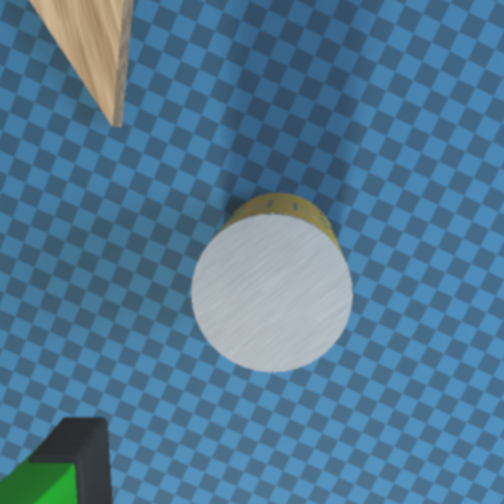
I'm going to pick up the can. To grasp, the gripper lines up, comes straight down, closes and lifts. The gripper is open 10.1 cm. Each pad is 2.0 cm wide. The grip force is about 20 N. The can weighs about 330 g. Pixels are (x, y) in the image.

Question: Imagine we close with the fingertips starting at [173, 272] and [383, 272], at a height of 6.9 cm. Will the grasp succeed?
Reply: Yes.
